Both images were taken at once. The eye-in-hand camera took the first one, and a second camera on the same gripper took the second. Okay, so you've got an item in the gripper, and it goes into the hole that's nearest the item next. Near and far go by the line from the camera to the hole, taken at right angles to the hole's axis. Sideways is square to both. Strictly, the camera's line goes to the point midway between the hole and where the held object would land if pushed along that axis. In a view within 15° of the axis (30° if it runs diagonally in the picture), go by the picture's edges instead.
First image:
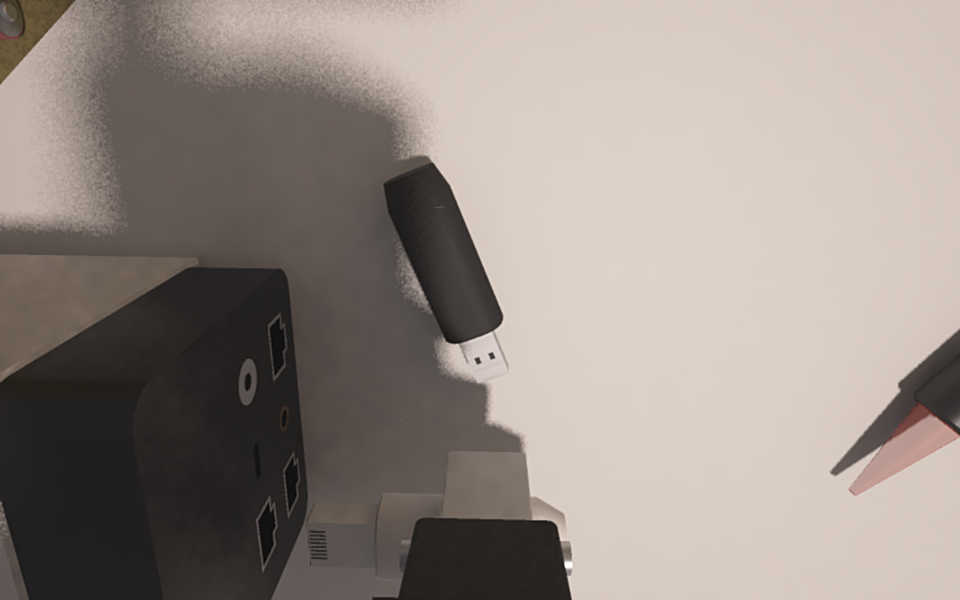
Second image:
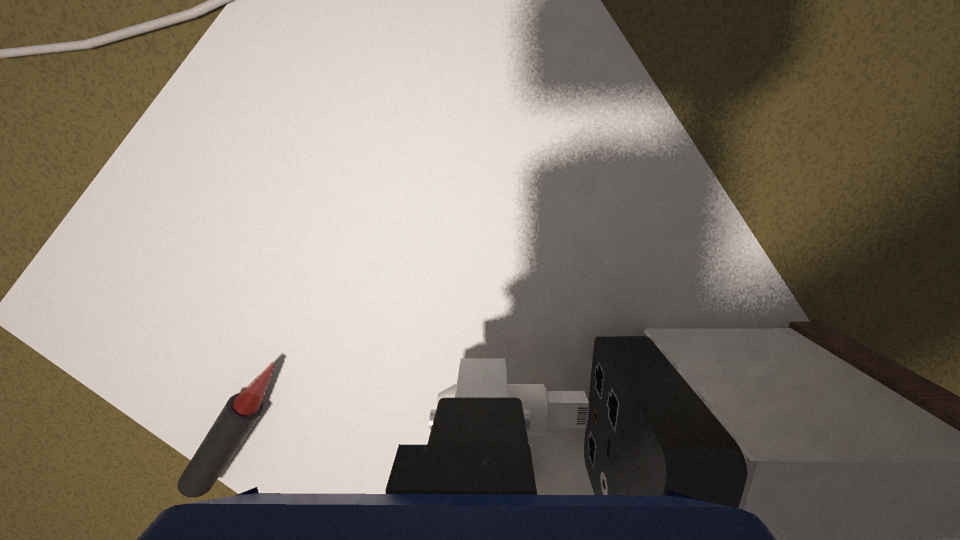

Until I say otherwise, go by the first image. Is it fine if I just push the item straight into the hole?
Yes. It's lined up and straight, so slide it straight in.
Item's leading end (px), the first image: [312, 534]
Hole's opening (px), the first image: [266, 533]
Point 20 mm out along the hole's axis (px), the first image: [356, 535]
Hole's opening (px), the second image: [613, 409]
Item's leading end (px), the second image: [585, 409]
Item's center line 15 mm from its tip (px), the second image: [545, 409]
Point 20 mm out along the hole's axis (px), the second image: [559, 409]
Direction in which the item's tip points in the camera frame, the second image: [1.00, 0.00, -0.02]
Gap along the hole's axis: 10 mm
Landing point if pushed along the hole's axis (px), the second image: [613, 409]
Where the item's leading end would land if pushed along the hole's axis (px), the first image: [266, 533]
